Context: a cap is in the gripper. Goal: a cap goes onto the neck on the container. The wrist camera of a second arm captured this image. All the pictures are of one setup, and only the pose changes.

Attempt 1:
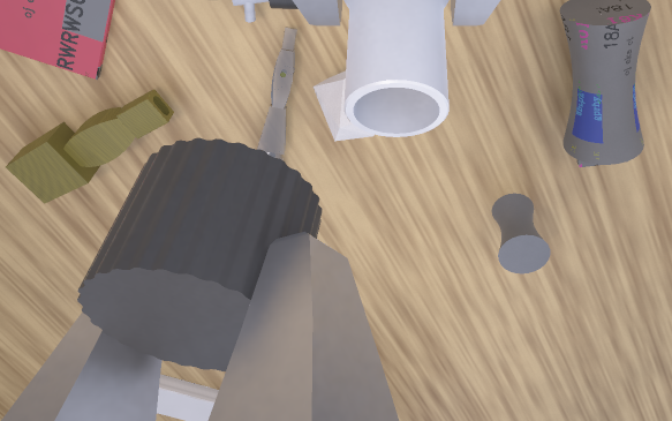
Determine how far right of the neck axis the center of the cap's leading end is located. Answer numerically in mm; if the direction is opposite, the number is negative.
-18.6
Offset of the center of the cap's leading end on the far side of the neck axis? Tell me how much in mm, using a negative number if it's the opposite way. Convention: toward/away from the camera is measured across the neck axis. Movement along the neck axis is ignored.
-1.2
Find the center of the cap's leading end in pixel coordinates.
(232, 199)
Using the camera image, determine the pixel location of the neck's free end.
(396, 111)
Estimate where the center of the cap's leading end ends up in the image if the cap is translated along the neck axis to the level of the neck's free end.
(249, 95)

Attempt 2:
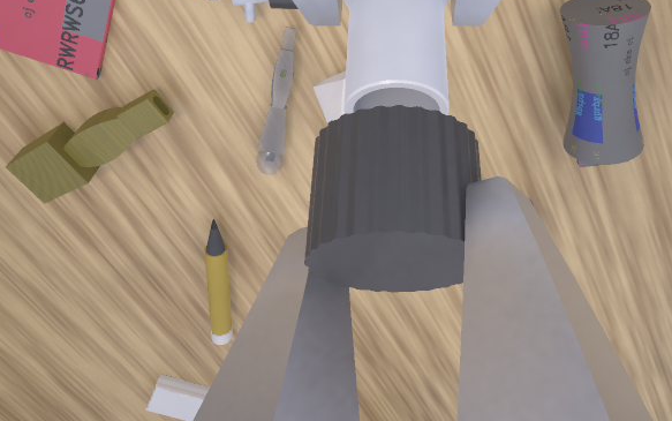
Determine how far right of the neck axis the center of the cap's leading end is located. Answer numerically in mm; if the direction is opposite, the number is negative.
0.0
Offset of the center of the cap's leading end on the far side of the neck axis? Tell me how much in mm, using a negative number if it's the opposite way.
0.0
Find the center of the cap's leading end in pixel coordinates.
(396, 149)
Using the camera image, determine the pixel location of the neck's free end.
(396, 111)
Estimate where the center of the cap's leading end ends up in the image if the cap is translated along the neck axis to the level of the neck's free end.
(396, 111)

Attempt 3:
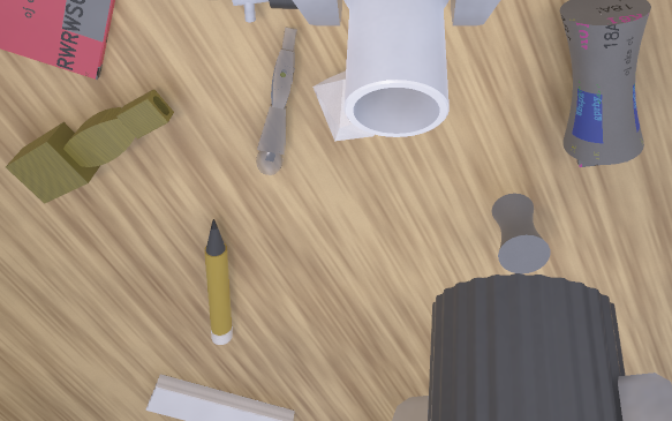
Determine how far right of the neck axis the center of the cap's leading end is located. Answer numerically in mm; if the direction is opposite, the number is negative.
+13.7
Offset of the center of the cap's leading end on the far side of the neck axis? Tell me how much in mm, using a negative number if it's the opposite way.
+6.0
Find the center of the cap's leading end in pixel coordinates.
(521, 312)
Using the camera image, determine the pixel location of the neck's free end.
(396, 111)
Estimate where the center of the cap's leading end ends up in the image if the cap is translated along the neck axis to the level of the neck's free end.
(501, 129)

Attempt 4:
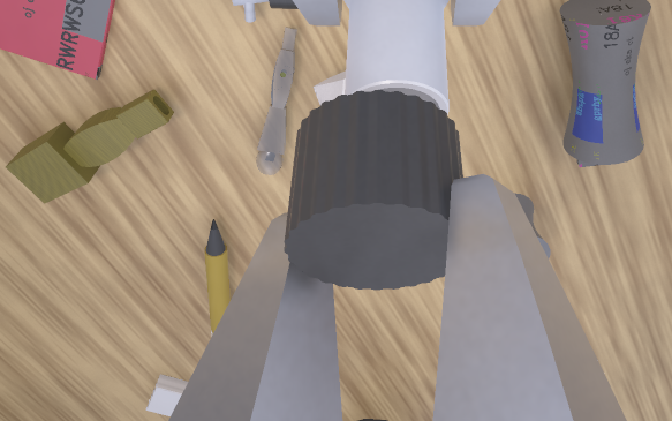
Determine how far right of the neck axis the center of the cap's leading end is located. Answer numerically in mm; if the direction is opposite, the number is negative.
-2.3
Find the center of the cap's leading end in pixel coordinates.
(378, 142)
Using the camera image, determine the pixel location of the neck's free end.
(396, 111)
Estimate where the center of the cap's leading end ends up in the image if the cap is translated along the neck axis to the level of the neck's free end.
(378, 111)

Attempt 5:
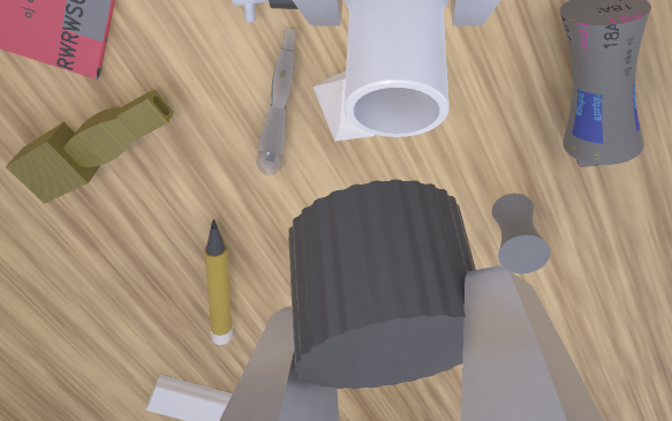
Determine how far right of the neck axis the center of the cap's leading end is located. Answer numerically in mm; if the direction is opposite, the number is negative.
-2.4
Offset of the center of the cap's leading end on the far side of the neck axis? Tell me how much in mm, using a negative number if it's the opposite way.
+1.5
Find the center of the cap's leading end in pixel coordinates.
(375, 227)
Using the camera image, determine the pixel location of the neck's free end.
(396, 111)
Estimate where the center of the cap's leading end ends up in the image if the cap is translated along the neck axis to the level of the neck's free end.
(377, 117)

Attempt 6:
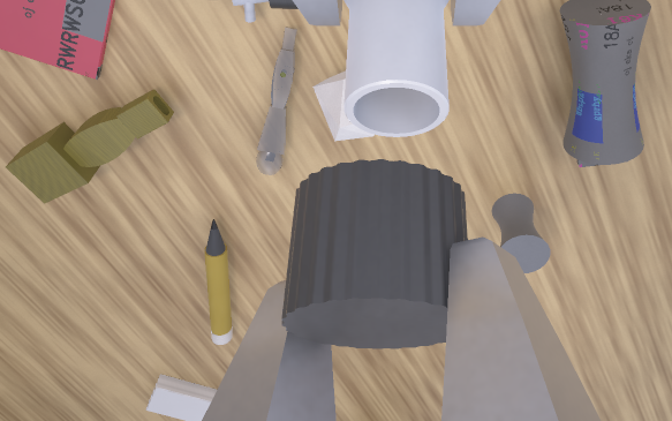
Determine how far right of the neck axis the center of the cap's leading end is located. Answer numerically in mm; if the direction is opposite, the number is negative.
-1.9
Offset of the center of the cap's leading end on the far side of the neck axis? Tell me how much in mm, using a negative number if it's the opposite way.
+1.3
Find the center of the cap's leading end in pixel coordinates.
(380, 199)
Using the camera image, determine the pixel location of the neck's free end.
(396, 111)
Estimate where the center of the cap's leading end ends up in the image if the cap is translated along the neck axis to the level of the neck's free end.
(381, 116)
